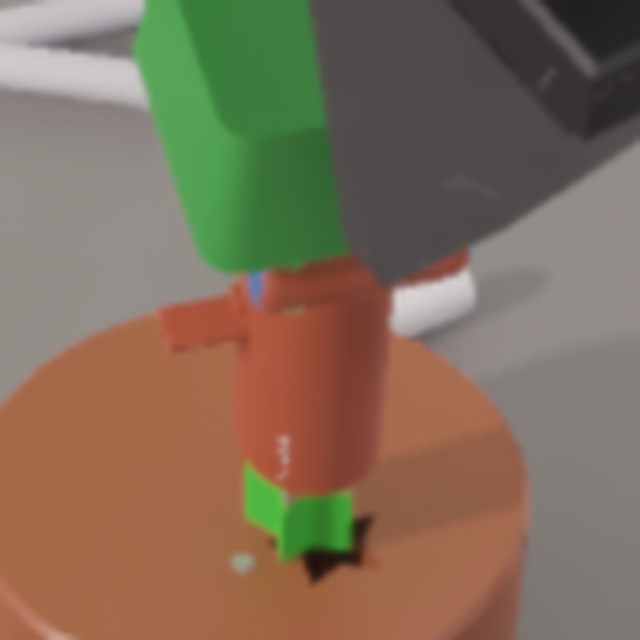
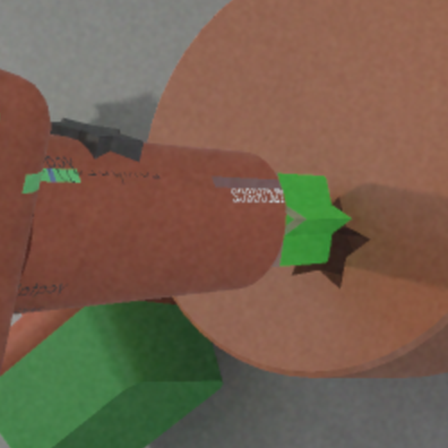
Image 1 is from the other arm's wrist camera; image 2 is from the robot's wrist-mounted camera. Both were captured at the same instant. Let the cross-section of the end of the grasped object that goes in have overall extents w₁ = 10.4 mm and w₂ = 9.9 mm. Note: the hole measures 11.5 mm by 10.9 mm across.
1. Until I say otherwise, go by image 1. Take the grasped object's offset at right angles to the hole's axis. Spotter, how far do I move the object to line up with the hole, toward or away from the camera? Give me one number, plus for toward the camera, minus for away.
+1.7 mm
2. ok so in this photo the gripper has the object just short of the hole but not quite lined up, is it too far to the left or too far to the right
too far to the left
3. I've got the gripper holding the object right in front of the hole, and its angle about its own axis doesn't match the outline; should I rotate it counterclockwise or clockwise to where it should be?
Rotate it 5° counterclockwise.
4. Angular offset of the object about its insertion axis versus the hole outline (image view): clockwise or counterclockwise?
clockwise
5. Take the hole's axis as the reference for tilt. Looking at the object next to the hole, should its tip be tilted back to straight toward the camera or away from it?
Its tip should be tilted back toward the camera.
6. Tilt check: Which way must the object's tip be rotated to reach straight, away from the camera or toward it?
The tip must be rotated 11° toward the camera.
